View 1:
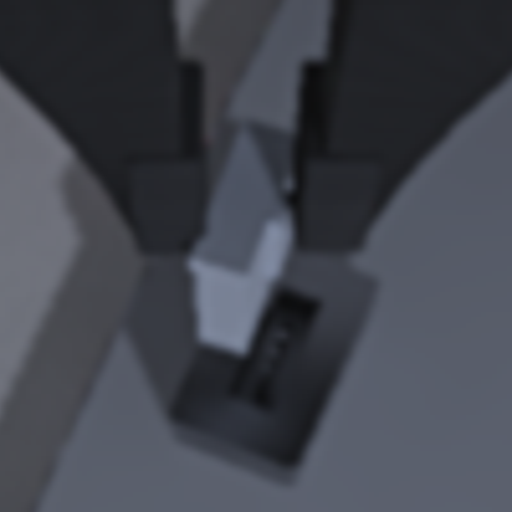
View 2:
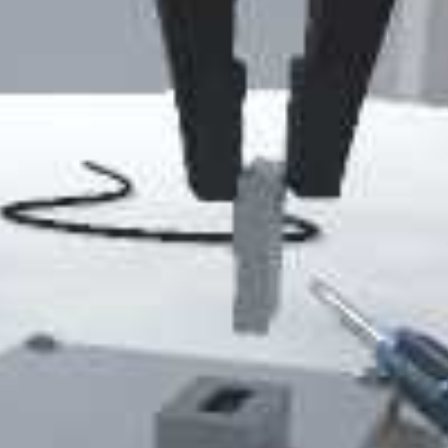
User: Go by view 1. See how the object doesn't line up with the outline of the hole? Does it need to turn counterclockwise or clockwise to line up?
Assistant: clockwise
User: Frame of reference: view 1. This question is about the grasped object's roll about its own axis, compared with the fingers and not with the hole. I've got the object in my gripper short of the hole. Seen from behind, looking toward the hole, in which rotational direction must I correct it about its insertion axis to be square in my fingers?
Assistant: Counter-clockwise
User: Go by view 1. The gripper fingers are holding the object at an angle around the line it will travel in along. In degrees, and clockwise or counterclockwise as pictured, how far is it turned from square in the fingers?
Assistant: 19 degrees, clockwise
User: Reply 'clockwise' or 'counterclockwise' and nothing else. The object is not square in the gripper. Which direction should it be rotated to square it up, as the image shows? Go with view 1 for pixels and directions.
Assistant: counterclockwise
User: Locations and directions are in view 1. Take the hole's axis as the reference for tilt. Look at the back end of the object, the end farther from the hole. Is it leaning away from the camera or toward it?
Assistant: Away
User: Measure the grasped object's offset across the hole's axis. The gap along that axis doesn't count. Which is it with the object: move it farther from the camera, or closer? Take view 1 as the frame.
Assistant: Move it closer to the camera, 2 mm.
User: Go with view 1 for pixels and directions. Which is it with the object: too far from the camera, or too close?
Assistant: Too far from the camera, 2 mm.
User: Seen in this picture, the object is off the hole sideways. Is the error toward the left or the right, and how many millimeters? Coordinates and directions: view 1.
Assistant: Toward the left, 3 mm
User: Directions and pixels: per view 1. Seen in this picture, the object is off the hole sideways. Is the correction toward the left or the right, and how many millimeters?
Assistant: Toward the right, 3 mm
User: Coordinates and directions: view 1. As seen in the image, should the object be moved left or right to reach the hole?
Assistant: Right
